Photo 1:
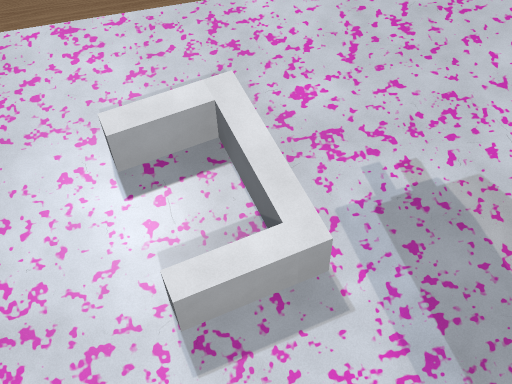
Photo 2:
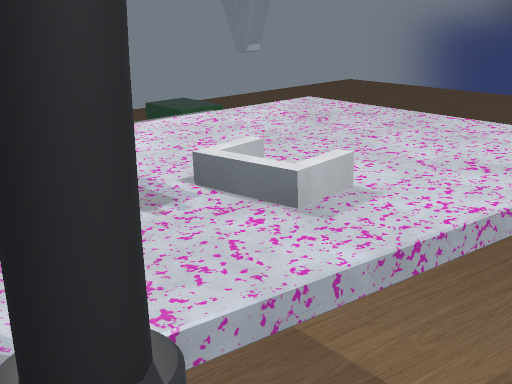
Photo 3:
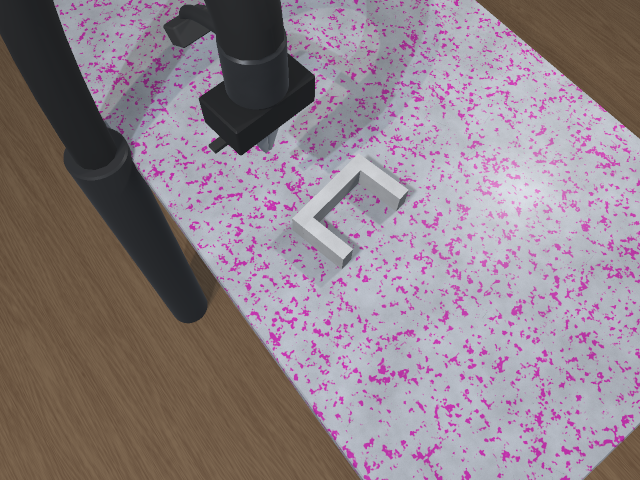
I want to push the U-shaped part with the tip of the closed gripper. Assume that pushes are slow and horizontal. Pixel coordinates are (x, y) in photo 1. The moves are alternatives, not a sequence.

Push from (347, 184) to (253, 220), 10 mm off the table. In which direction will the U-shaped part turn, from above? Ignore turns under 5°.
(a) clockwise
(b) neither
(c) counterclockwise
a

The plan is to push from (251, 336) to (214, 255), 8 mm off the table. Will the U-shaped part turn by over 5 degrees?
Yes

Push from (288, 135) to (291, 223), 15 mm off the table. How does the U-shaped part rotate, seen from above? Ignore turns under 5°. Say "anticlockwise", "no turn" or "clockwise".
clockwise

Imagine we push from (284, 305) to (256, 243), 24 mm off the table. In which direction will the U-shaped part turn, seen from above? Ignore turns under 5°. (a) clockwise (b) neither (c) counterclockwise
b

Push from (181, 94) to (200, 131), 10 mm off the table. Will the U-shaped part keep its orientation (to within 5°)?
Yes.

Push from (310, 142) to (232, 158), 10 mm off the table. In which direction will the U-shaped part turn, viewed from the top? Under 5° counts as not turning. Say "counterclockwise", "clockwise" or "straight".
counterclockwise

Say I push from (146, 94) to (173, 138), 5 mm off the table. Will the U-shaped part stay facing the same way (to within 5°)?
Yes.

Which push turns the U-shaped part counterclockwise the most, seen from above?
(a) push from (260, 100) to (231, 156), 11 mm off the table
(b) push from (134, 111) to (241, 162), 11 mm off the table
(a)

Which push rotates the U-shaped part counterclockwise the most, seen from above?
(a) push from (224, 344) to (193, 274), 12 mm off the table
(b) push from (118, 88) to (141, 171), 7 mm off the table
(b)
